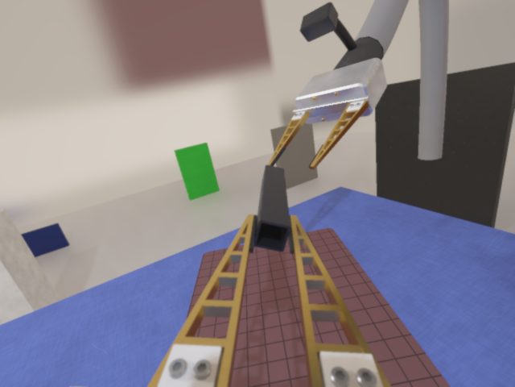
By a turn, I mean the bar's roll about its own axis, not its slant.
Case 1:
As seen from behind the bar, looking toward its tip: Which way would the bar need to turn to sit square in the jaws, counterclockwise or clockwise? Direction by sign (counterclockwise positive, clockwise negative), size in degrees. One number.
12.2

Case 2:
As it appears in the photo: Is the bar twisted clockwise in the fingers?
yes
